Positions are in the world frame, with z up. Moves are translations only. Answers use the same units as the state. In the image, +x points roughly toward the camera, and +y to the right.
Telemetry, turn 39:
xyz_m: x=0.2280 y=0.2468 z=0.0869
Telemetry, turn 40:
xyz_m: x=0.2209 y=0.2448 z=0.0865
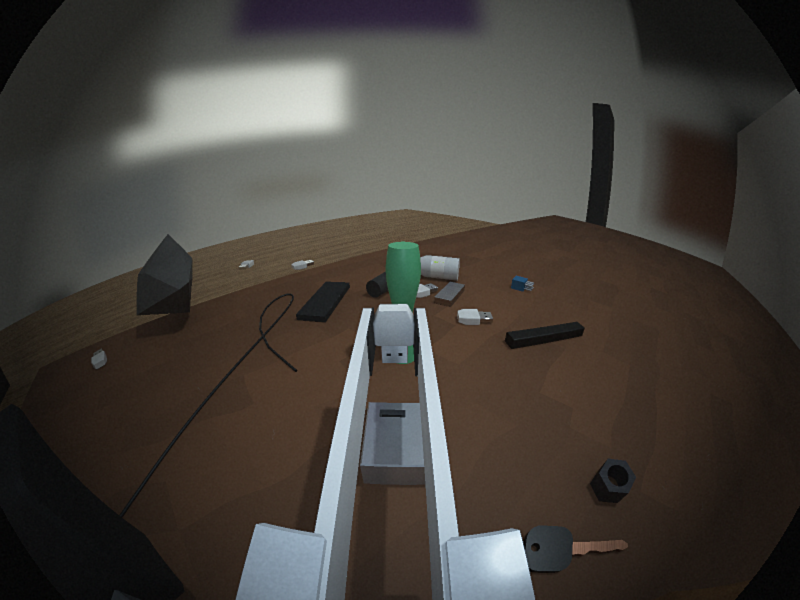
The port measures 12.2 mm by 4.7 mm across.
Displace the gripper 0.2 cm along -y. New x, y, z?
x=0.2209 y=0.2428 z=0.0865
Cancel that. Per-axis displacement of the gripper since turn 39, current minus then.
x=-0.0071 y=-0.0020 z=-0.0004
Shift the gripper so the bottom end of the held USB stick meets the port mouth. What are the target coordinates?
x=0.2378 y=0.2439 z=0.0675
